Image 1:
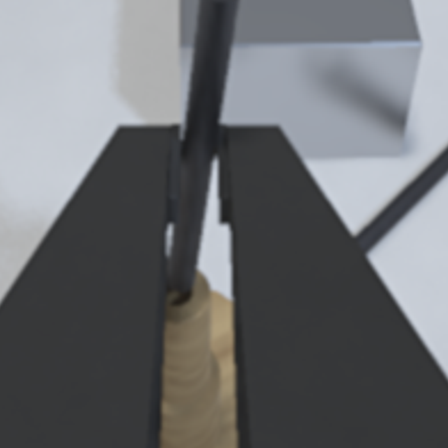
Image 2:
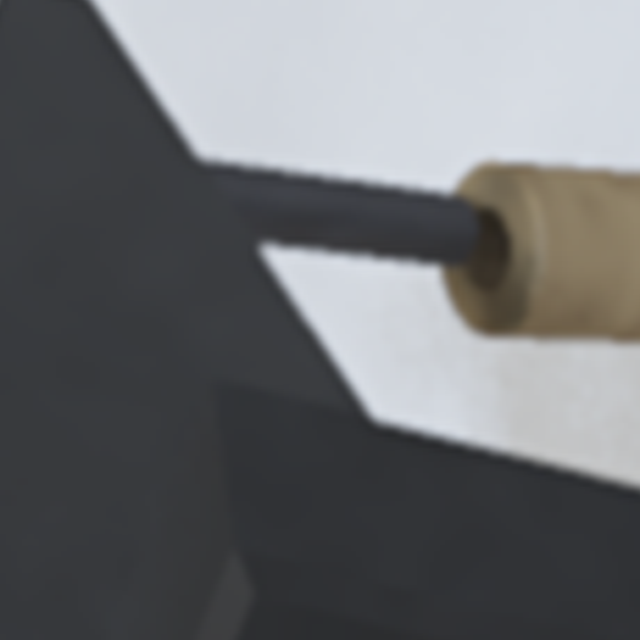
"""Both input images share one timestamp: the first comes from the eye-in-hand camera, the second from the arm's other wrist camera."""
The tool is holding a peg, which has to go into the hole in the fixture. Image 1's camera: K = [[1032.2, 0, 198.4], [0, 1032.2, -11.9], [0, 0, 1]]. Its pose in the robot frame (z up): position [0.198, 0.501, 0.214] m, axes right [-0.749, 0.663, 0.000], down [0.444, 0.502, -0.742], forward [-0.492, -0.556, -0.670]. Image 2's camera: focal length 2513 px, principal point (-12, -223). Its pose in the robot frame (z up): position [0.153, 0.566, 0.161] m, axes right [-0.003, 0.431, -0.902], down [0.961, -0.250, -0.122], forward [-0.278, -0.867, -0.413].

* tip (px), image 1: (180, 278)
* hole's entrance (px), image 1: (176, 291)
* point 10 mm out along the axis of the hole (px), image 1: (176, 258)
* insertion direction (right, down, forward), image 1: [0.00, 0.74, 0.67]
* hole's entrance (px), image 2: (485, 248)
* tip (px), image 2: (452, 230)
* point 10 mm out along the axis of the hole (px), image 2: (360, 241)
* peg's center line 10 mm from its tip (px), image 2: (331, 215)
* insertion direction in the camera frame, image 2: [0.90, 0.12, 0.41]
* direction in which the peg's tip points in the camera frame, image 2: [0.87, 0.18, 0.46]
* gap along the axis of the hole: 2.5 mm
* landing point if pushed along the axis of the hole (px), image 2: (483, 232)
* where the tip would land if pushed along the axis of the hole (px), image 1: (181, 287)
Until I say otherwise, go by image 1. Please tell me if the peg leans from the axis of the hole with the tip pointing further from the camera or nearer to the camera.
further
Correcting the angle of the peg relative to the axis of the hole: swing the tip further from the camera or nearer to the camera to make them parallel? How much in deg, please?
nearer, 1.7°
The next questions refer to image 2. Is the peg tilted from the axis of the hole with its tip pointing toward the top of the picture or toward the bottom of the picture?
down
